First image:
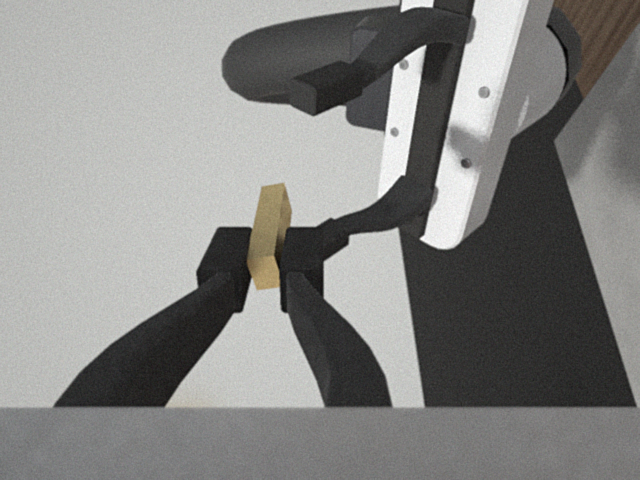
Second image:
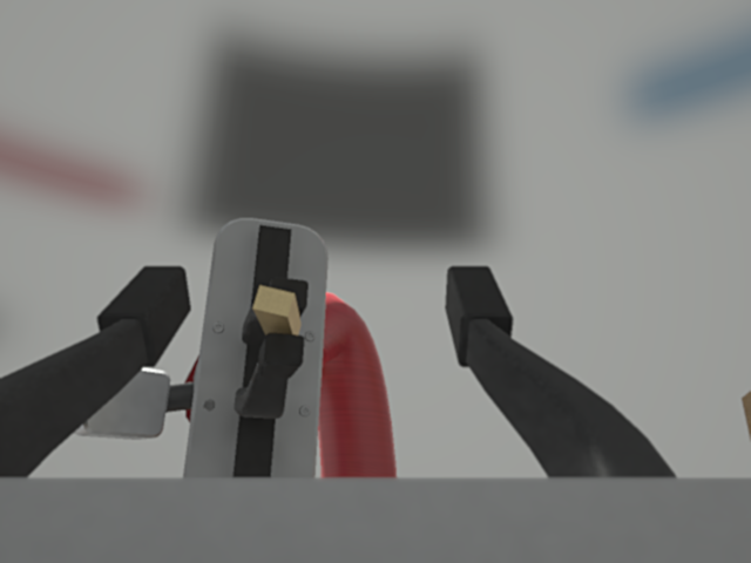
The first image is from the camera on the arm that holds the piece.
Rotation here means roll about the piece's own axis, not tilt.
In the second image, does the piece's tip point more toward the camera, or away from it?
Toward
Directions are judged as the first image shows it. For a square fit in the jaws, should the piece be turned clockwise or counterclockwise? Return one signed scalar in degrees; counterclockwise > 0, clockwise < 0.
-11
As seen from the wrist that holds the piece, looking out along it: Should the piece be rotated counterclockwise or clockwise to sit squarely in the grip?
Clockwise
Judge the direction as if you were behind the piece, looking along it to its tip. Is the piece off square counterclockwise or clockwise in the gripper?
Counterclockwise
